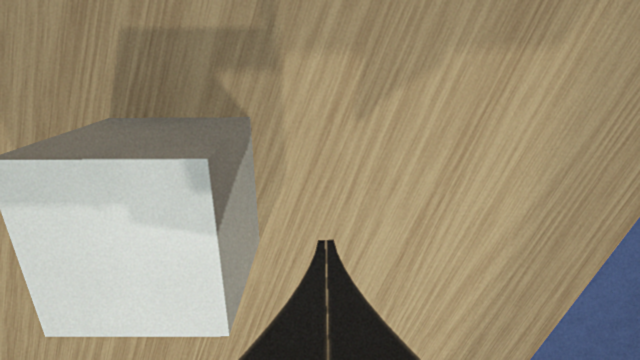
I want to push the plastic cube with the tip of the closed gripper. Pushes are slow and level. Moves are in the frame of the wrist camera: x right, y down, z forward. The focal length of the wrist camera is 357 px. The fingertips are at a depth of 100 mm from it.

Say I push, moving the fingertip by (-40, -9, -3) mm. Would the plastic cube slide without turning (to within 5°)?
No
